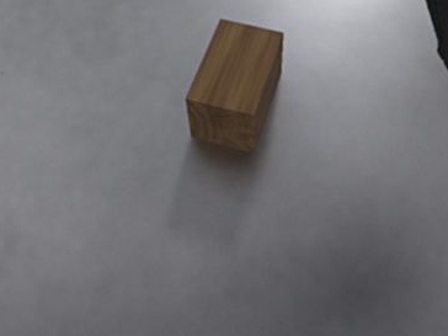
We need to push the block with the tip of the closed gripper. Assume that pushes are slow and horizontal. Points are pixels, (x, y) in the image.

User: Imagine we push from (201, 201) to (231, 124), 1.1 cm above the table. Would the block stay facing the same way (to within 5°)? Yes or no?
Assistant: Yes
